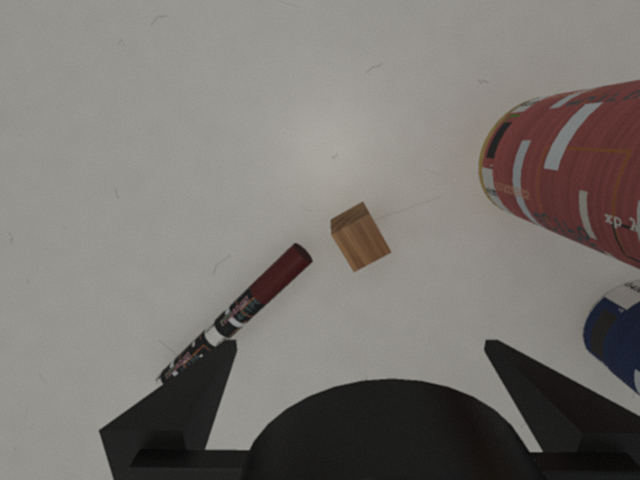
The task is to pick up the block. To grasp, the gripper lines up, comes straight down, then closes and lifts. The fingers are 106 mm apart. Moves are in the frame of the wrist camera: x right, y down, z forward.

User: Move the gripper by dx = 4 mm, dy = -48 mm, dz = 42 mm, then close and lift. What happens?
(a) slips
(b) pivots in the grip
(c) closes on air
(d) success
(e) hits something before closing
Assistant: d

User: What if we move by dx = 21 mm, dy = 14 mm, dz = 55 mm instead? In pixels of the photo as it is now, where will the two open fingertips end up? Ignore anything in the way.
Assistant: [295, 338] and [472, 338]

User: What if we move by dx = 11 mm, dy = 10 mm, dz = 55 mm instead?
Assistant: [279, 330] and [455, 330]
